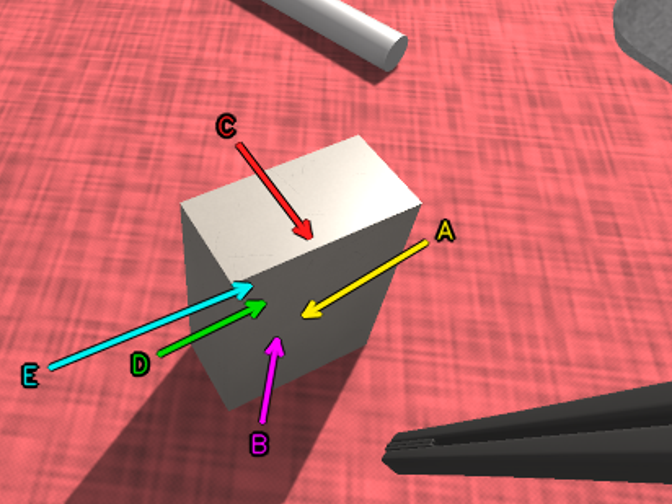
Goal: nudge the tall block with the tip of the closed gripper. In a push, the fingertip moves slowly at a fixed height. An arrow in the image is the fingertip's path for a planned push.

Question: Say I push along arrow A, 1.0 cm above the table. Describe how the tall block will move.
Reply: It slides along with almost no turn.
